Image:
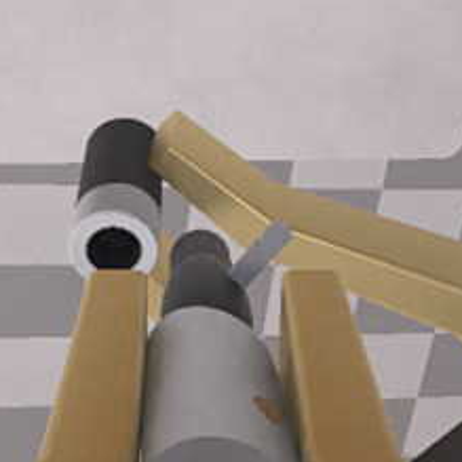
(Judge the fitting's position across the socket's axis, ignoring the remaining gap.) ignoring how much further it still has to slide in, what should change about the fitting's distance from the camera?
make it farther

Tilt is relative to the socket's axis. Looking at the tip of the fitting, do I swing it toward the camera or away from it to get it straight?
Toward

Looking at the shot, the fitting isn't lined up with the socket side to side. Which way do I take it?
Left
